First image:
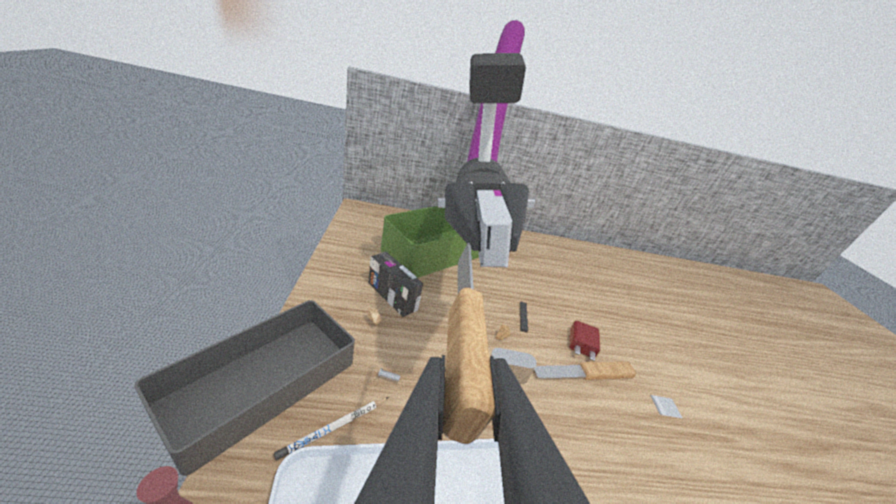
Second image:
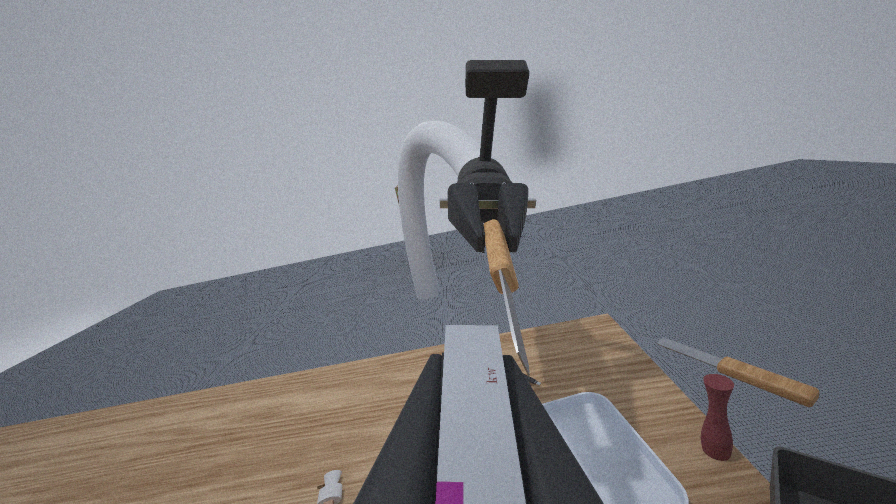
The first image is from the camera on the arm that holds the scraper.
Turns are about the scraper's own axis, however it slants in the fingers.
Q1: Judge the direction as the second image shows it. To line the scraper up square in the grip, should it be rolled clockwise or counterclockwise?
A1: Clockwise
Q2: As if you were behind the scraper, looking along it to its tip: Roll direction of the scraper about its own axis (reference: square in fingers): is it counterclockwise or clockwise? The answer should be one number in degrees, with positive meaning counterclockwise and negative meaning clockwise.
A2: -24
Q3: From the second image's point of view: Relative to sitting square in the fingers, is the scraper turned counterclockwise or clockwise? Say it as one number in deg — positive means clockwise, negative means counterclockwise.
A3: -24
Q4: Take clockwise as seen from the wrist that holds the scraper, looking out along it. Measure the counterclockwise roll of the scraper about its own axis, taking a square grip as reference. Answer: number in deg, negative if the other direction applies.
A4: -24
